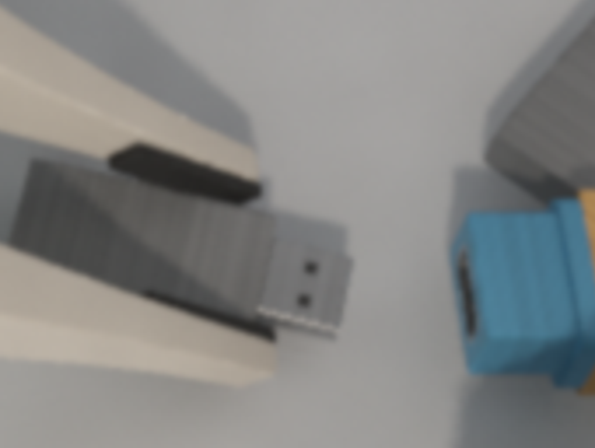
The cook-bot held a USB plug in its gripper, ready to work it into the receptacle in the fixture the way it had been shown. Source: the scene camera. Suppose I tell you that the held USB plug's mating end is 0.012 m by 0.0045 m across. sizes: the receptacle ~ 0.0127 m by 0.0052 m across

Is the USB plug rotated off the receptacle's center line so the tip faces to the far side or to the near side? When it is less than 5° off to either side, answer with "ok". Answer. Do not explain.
Near side
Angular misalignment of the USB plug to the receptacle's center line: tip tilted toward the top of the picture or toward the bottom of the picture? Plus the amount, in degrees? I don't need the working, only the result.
Down, 14°
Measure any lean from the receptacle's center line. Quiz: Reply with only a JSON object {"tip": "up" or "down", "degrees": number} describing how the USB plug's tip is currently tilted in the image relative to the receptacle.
{"tip": "down", "degrees": 14}
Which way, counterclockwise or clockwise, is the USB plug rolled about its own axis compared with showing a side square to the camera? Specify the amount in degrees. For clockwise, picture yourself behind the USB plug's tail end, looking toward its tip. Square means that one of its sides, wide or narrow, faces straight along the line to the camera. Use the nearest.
Counterclockwise, 23°
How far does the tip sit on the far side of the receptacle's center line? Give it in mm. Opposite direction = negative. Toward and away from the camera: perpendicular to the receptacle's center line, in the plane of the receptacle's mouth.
1.3
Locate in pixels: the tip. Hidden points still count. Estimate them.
(343, 299)
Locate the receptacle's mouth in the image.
(467, 293)
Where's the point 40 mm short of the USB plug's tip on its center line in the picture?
(78, 233)
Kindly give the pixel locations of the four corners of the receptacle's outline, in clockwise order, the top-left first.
(464, 246), (477, 324), (469, 340), (457, 262)
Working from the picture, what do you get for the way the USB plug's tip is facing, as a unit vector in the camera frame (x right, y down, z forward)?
[0.96, 0.23, -0.15]
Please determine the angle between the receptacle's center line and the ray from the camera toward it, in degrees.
75°
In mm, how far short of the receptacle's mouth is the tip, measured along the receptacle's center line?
17.9 mm
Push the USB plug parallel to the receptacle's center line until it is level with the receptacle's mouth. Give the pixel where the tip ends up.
(465, 299)
